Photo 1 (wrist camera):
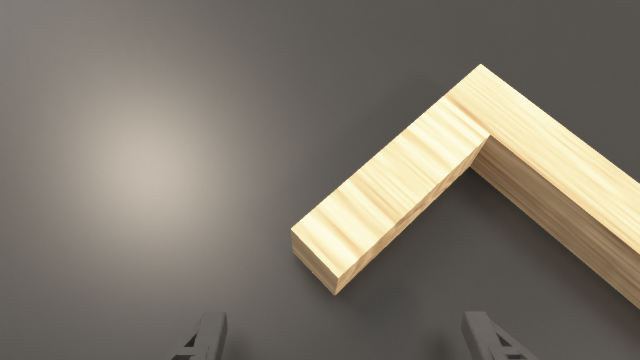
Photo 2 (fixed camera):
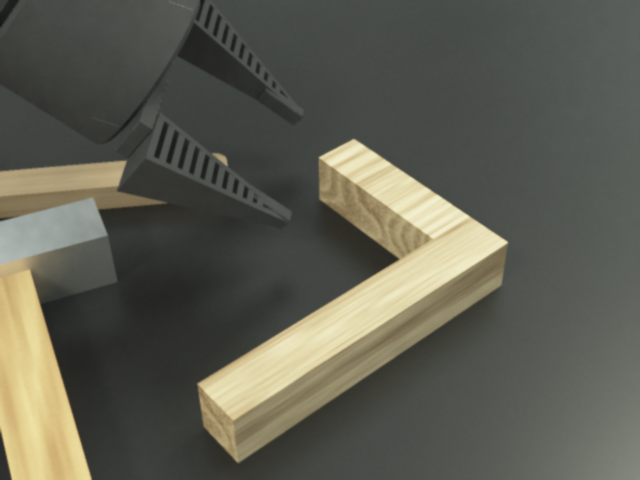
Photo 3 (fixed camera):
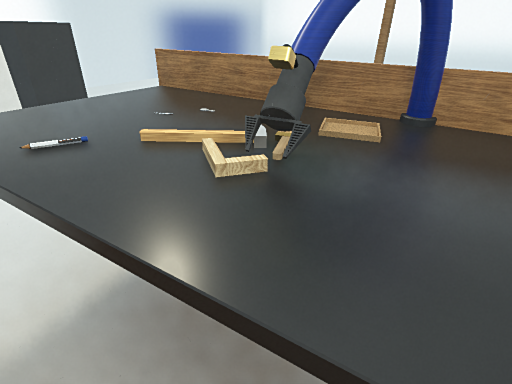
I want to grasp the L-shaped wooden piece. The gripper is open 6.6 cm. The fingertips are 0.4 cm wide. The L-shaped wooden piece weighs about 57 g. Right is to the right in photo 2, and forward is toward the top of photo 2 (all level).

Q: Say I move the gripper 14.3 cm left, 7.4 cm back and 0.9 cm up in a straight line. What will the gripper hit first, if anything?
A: Nothing
